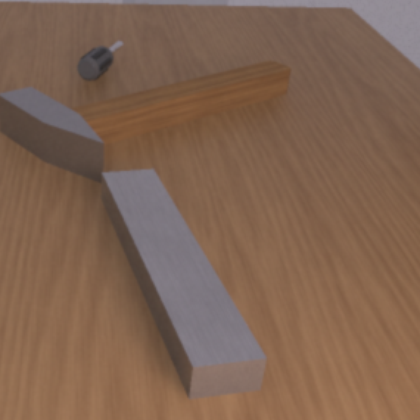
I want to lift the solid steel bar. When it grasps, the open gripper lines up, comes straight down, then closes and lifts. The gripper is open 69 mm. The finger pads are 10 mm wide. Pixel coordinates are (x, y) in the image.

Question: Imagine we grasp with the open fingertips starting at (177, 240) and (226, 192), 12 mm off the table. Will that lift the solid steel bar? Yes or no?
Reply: No
